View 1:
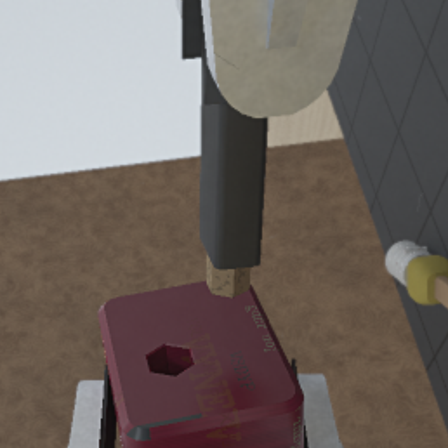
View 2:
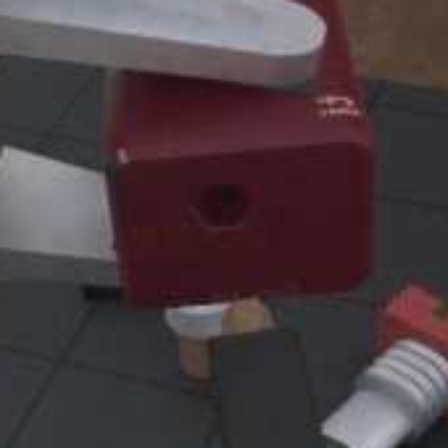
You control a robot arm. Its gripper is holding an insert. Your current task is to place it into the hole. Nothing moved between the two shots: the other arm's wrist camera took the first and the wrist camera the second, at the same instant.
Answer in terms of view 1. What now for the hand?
Tilt the insert's back end 5° left and 5° closer to the camera, pivoting on its tip. Move the insert 8.8 mm left and 3.1 mm closer to the camera. Then guide it straight in.
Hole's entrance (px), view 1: (170, 359)
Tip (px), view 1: (227, 287)
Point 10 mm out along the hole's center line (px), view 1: (163, 302)
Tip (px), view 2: (245, 314)
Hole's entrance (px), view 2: (223, 207)
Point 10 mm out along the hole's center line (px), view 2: (227, 257)
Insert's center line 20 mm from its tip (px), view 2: (271, 441)
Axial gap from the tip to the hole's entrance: 9.5 mm
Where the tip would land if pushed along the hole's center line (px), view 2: (240, 266)
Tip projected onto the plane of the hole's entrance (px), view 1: (230, 340)
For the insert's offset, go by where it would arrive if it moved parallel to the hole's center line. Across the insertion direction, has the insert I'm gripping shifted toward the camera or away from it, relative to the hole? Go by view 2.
It has shifted away from the camera.
